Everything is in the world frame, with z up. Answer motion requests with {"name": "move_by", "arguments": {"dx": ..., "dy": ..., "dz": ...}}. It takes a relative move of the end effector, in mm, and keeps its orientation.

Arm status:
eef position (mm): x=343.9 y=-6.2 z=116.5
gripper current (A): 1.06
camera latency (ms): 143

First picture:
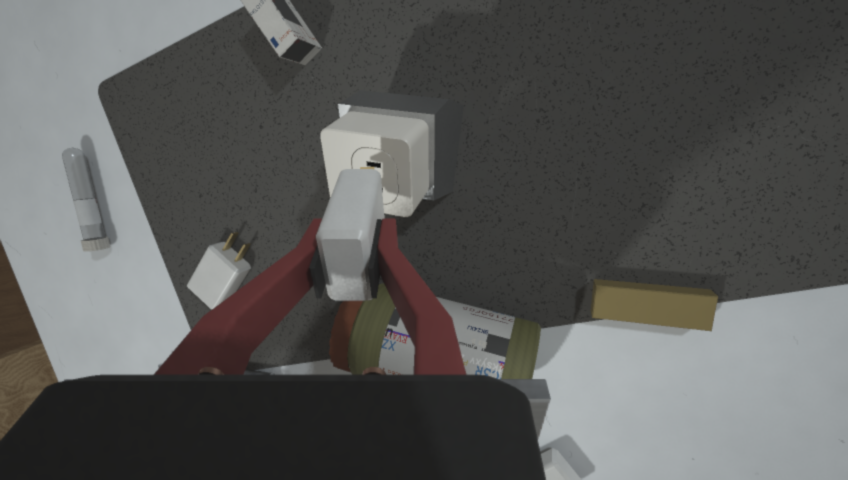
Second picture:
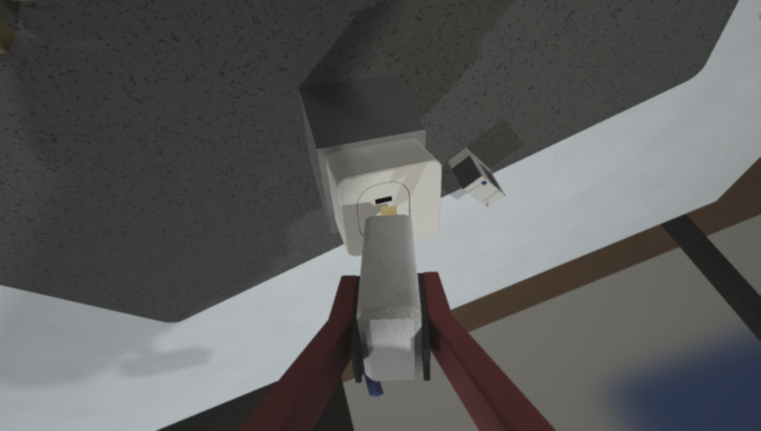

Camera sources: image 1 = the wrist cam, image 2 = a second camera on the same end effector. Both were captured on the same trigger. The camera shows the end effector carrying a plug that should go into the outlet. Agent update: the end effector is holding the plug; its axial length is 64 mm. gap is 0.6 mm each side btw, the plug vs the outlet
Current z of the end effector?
116.5

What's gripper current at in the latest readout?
1.06 A

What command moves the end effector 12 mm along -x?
{"name": "move_by", "arguments": {"dx": -12.0, "dy": 0.0, "dz": 0.0}}
